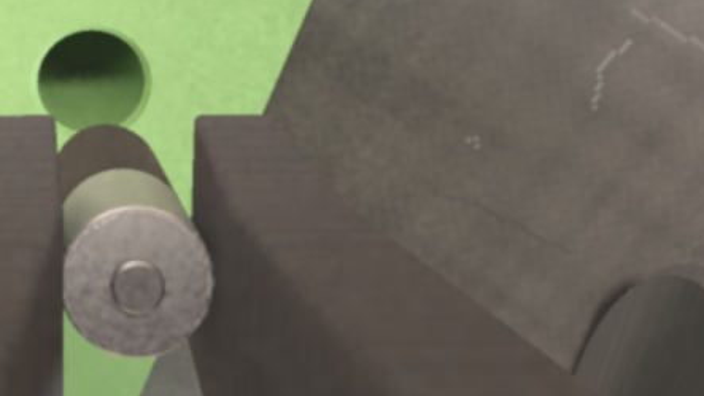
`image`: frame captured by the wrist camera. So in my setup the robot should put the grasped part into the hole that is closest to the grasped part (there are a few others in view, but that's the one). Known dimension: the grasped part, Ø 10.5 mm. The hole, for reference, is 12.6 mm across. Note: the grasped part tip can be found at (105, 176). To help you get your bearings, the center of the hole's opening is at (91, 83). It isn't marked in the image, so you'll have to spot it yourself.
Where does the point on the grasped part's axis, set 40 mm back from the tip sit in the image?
(133, 270)
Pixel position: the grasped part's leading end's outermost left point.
(54, 185)
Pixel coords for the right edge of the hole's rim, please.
(144, 74)
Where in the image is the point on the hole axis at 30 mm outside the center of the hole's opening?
(107, 173)
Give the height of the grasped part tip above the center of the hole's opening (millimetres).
27.9 mm
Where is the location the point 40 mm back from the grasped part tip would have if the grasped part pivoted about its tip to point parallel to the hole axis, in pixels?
(140, 374)
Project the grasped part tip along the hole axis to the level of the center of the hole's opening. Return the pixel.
(91, 92)
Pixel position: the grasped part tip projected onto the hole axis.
(105, 166)
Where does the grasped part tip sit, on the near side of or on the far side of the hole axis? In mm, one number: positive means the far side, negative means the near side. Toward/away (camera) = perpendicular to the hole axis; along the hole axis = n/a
1.1
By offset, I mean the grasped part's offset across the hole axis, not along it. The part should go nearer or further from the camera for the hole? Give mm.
Nearer, 1.1 mm.
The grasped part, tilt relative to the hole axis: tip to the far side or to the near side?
far side
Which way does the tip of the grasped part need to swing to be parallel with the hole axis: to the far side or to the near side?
near side
